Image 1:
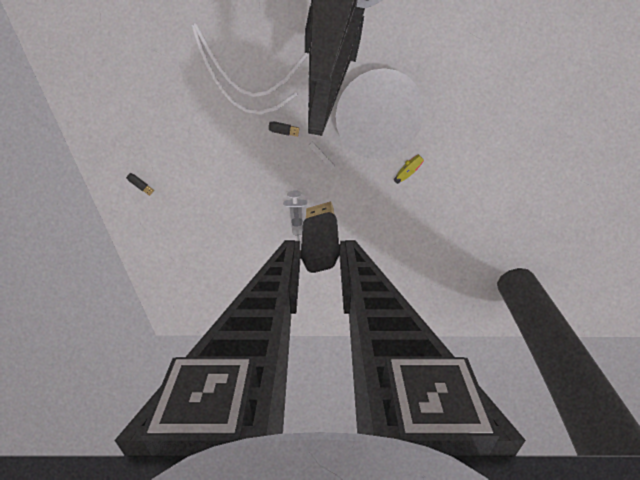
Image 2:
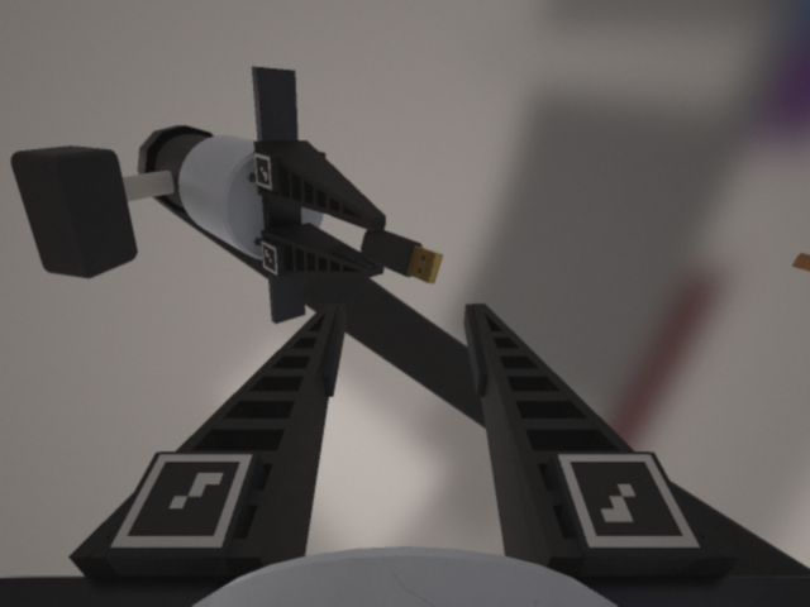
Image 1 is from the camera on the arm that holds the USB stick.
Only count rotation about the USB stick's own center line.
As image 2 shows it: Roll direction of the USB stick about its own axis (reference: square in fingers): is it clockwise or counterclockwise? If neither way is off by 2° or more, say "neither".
Clockwise
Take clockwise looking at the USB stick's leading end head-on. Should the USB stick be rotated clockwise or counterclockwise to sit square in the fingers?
Counterclockwise
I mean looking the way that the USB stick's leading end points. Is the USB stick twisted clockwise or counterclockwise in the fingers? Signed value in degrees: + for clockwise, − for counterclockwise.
-18
